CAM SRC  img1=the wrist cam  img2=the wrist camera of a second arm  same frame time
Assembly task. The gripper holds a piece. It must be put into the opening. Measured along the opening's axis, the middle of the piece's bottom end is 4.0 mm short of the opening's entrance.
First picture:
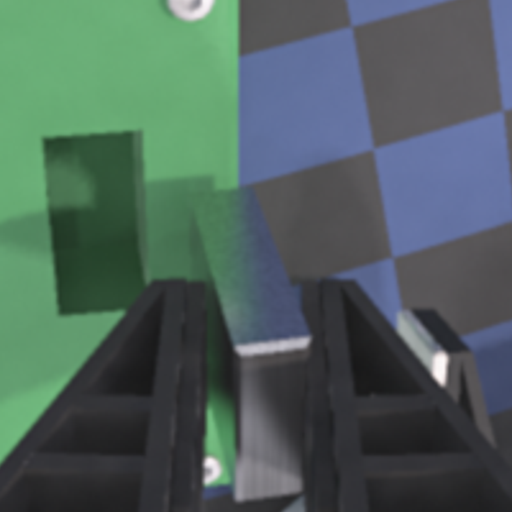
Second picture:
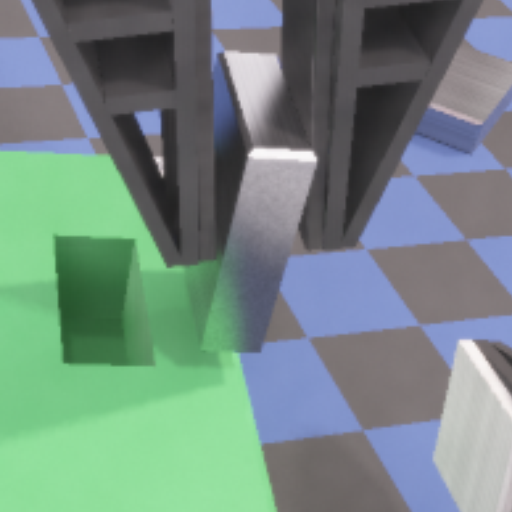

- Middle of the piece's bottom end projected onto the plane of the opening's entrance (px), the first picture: (215, 243)
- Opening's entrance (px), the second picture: (101, 297)
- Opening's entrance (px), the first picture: (98, 227)
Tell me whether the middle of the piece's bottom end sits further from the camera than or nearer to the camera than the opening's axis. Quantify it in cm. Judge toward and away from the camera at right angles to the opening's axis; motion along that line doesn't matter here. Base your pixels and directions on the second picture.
0.05 cm nearer
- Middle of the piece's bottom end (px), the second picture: (215, 296)
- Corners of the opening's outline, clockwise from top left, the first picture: (41, 137), (142, 129), (151, 308), (58, 316)
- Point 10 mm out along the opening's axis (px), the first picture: (105, 276)
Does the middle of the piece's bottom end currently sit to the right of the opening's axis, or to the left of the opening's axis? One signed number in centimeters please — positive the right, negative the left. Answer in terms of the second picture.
1.43
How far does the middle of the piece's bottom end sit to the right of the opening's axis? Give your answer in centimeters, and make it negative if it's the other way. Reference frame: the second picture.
1.43
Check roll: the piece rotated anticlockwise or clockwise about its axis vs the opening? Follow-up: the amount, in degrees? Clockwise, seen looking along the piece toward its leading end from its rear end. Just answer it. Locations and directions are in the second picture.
0.0 degrees
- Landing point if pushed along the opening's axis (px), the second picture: (210, 320)
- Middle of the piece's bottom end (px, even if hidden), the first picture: (220, 262)
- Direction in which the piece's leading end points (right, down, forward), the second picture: [-0.10, 0.76, 0.65]
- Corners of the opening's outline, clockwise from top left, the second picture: (53, 235), (135, 238), (156, 366), (62, 363)
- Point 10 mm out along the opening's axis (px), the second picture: (110, 235)
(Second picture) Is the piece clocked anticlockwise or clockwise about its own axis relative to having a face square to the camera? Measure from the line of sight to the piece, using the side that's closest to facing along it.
Anticlockwise
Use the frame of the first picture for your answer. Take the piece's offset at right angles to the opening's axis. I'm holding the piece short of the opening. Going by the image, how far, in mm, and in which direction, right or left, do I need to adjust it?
13.1 mm, left
